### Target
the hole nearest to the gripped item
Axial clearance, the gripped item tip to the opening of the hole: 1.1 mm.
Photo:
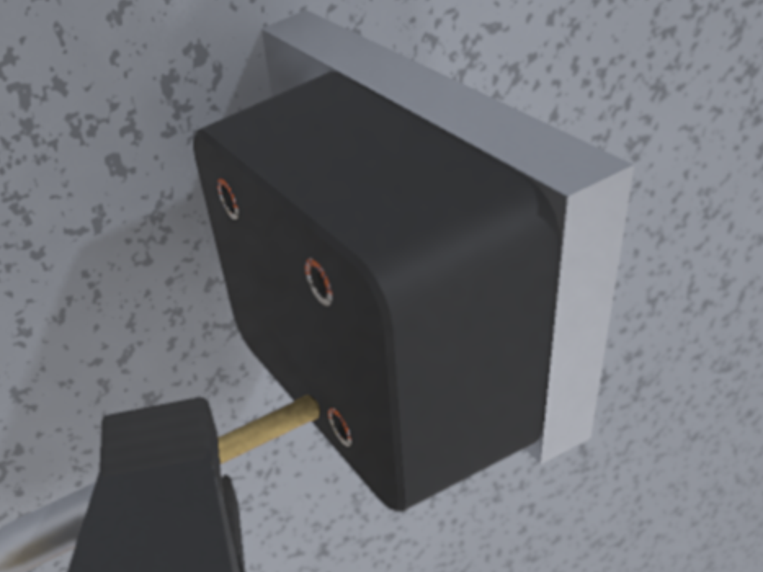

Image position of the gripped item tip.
(315, 404)

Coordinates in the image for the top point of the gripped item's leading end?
(311, 396)

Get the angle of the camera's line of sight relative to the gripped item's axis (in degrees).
73 degrees

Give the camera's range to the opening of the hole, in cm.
13.0 cm

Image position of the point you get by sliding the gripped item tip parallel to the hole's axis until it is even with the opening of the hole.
(321, 401)

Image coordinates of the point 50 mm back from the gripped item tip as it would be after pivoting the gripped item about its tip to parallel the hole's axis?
(19, 551)

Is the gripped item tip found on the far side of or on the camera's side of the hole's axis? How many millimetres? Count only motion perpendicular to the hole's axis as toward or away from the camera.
far side, 2.2 mm

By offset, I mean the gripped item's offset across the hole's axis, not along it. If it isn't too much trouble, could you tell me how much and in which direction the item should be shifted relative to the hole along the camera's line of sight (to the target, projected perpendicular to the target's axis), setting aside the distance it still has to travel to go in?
2.2 mm toward the camera

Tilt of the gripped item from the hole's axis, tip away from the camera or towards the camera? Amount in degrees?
away, 1 degree
